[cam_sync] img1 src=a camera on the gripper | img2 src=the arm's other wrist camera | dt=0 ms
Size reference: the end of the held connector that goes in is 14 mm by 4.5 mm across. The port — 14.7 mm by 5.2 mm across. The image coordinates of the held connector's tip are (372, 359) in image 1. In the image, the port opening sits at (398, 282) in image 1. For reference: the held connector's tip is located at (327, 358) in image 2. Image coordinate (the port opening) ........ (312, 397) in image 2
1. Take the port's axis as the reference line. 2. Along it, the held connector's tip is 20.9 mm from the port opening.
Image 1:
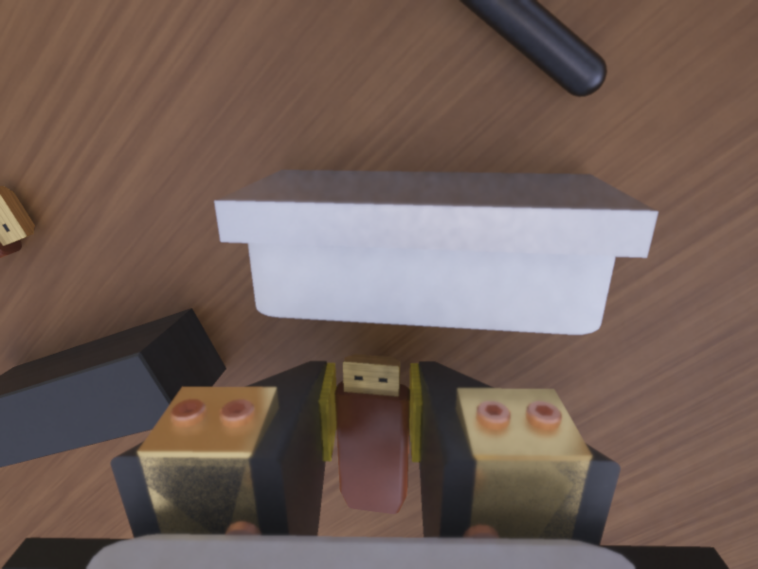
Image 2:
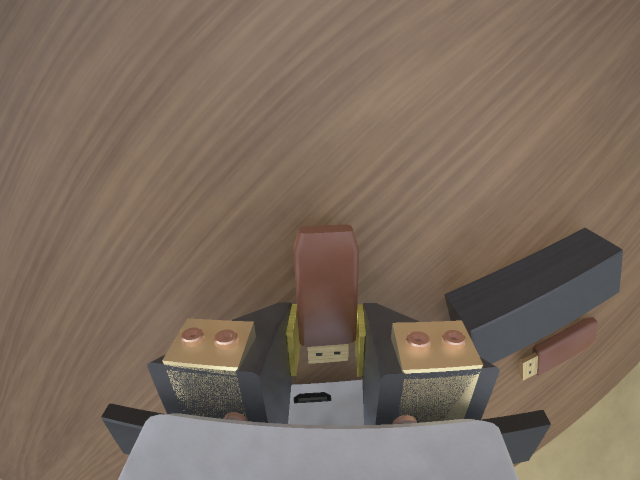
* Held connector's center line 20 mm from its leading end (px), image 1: (372, 423)
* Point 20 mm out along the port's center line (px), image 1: (397, 357)
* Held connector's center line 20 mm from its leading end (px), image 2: (327, 312)
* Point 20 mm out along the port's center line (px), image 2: (310, 360)
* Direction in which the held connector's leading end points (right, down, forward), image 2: [0.01, 0.92, 0.40]
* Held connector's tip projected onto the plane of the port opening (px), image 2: (328, 397)
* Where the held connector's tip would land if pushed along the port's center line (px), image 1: (371, 282)
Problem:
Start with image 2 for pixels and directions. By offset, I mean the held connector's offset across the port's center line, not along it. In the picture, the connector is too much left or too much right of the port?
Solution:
Too much right
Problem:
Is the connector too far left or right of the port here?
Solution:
right
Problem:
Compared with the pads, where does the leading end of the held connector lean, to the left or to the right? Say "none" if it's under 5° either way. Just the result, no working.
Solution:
none
